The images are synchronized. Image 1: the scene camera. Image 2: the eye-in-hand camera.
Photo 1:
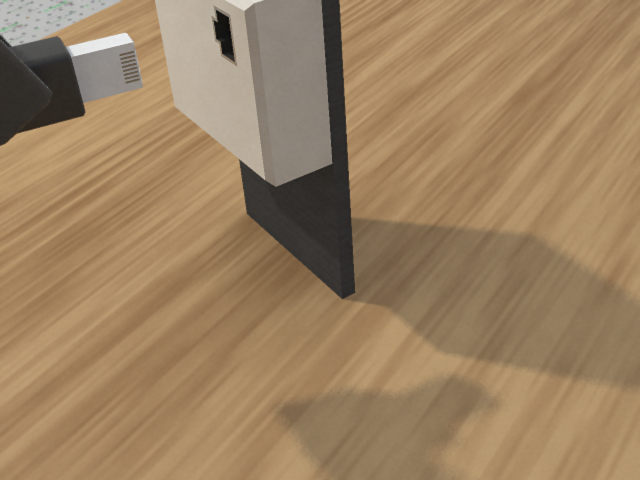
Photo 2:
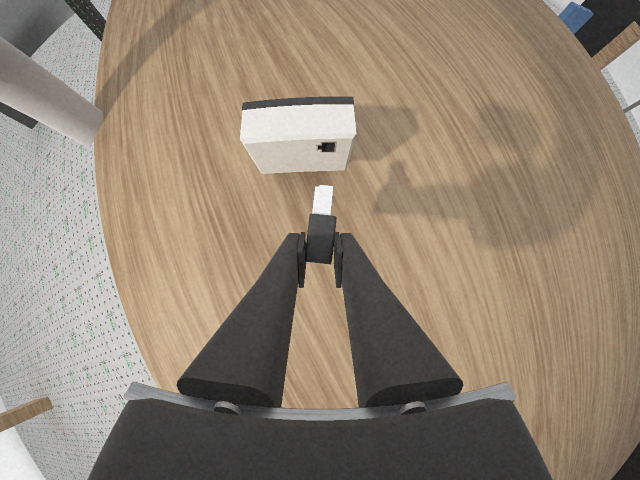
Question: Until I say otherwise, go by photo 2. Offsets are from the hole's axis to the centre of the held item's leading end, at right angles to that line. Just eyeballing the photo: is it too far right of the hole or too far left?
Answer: It's too far left.
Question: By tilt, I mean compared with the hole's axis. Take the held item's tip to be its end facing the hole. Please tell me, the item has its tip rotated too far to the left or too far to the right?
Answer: Too far to the right.
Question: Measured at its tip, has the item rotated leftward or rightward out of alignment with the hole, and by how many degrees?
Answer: Rightward, 8°
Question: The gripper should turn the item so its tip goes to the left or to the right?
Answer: So the tip goes to the left.
